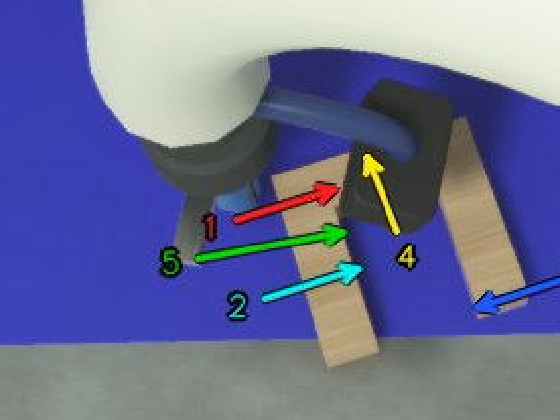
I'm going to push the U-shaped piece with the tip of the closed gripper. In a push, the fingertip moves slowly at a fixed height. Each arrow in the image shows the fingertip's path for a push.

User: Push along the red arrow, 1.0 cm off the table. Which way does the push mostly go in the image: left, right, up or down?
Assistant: right

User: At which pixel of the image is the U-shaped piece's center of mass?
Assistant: (394, 226)

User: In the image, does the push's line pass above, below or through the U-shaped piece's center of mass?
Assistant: Above it

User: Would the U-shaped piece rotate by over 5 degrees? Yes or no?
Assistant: Yes
